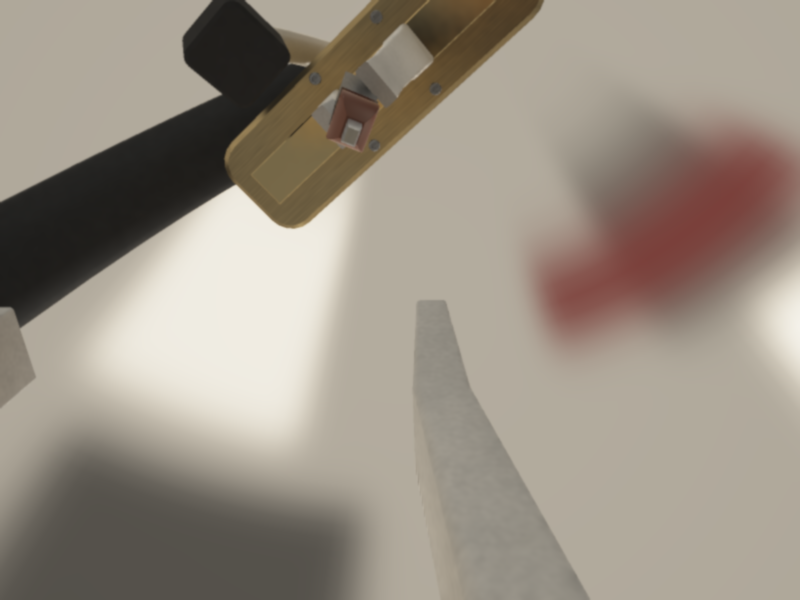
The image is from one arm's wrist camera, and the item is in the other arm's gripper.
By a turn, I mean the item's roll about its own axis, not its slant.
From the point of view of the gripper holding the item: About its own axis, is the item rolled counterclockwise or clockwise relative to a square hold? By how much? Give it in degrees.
Clockwise, 26°
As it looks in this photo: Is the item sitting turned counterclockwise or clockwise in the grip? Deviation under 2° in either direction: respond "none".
Counterclockwise
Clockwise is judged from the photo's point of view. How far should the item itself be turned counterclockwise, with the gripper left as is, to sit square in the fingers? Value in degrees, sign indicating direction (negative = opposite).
-26
